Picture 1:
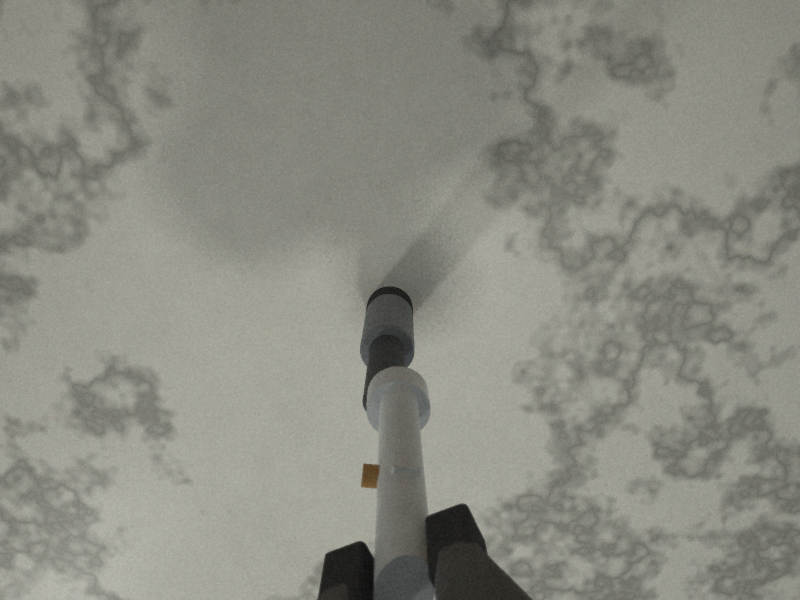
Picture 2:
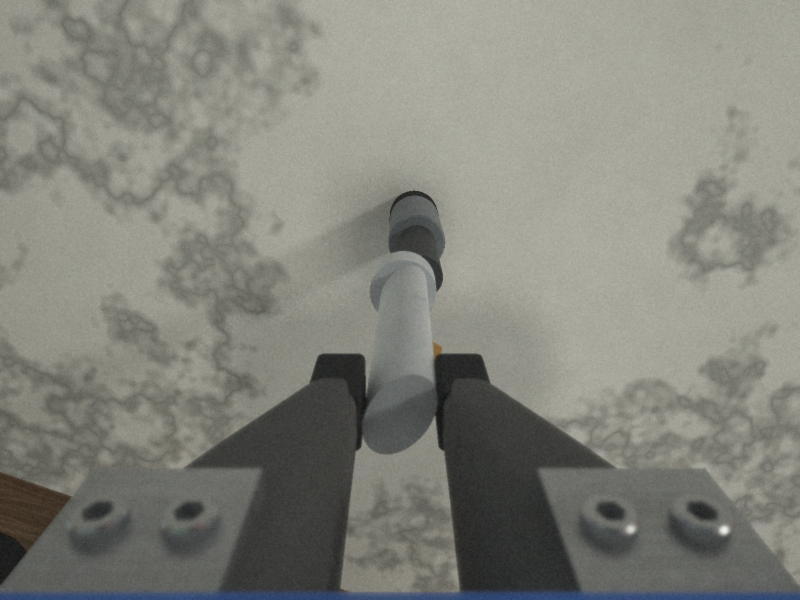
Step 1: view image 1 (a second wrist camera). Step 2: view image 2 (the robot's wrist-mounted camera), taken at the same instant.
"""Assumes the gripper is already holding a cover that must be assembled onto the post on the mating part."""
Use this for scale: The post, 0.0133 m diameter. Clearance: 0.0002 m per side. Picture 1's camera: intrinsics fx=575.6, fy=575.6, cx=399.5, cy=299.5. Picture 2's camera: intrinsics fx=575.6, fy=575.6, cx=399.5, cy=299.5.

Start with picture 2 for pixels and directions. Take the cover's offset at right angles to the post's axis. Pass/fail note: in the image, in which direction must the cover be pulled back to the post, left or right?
Right
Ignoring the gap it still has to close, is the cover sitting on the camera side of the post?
No
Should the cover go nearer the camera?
Yes
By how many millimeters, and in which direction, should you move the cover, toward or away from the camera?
1 mm toward the camera
